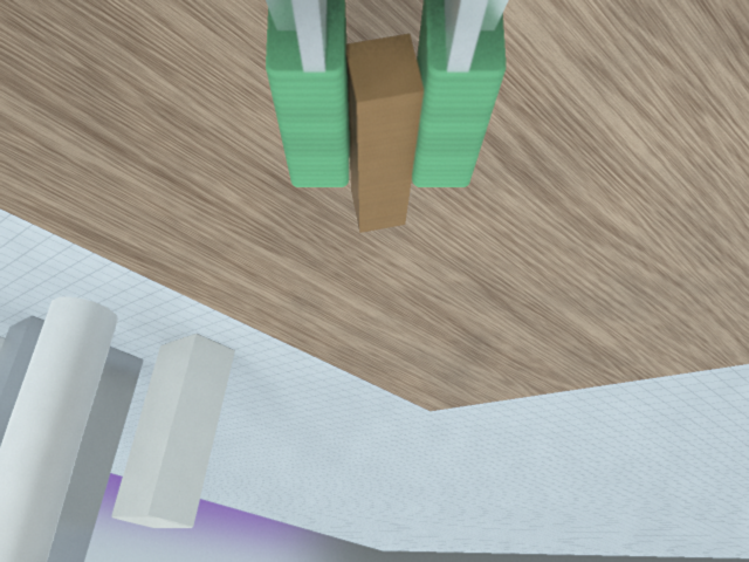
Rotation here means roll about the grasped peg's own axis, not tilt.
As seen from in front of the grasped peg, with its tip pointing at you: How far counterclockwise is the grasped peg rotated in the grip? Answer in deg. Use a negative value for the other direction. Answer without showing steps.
-11
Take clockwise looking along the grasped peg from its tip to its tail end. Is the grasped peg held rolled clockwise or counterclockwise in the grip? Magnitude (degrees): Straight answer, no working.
11° clockwise
